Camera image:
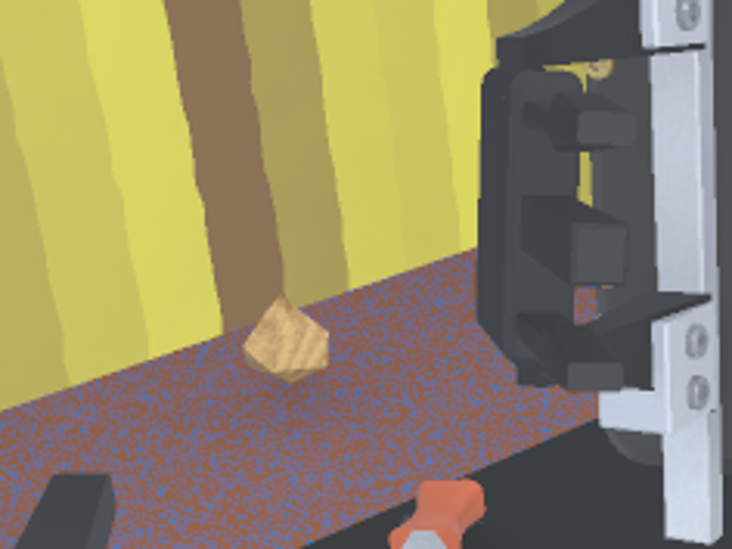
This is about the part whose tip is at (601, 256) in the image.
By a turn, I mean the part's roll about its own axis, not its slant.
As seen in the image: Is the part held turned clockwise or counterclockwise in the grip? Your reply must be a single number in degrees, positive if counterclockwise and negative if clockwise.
-5

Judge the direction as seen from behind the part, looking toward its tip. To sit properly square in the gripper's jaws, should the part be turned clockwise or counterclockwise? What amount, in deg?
clockwise, 5°

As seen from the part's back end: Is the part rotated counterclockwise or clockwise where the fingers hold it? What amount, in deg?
counterclockwise, 5°

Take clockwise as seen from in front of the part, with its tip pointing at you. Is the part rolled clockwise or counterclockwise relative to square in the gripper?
clockwise
